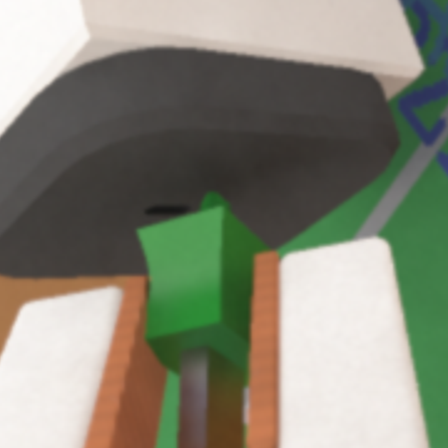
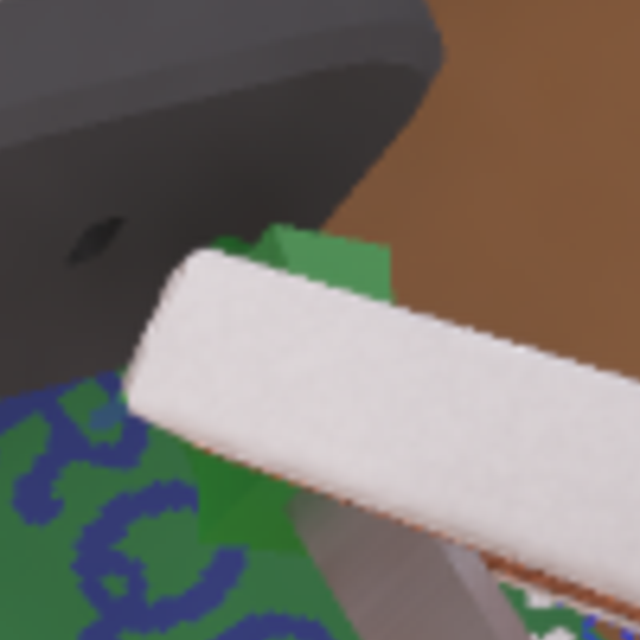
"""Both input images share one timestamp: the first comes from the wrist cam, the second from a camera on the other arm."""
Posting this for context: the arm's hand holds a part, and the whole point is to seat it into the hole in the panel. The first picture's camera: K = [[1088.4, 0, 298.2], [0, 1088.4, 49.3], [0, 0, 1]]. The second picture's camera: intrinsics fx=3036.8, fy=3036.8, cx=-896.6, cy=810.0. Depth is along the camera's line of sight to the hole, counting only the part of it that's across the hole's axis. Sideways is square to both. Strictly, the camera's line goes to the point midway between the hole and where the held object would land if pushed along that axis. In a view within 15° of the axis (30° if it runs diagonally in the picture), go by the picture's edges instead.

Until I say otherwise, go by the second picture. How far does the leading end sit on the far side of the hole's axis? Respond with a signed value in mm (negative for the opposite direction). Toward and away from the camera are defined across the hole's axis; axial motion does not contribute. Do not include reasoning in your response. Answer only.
4.8
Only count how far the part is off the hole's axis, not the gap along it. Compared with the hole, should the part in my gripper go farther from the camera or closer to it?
It should go closer to the camera.
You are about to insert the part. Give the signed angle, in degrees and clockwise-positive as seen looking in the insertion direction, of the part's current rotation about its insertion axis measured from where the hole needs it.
+28°
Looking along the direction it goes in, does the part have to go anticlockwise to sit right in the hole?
Yes
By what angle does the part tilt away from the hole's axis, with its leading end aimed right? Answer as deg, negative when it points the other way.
-7
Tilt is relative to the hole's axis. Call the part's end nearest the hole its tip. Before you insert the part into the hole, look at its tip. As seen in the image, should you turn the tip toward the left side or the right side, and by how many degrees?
The right side, 7 degrees
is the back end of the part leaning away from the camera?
no
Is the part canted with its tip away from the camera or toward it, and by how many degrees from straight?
Tip away from the camera, 16°
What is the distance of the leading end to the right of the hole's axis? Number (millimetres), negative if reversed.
6.3
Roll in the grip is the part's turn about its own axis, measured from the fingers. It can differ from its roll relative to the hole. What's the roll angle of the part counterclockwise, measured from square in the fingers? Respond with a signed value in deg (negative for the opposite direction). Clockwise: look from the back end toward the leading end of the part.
17
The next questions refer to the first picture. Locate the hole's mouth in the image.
(168, 210)
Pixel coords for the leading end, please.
(218, 200)
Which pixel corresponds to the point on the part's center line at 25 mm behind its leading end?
(212, 418)
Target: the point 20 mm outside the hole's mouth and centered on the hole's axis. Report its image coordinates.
(207, 375)
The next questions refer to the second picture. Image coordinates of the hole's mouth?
(94, 241)
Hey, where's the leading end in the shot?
(209, 256)
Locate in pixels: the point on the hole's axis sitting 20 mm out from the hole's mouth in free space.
(201, 511)
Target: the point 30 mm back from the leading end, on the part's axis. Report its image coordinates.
(420, 599)
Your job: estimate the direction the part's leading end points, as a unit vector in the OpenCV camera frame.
[-0.23, -0.80, 0.55]
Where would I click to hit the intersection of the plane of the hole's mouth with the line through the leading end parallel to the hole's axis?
(196, 224)
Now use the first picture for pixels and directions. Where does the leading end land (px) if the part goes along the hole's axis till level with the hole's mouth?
(213, 181)
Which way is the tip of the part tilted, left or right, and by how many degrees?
Right, 14 degrees
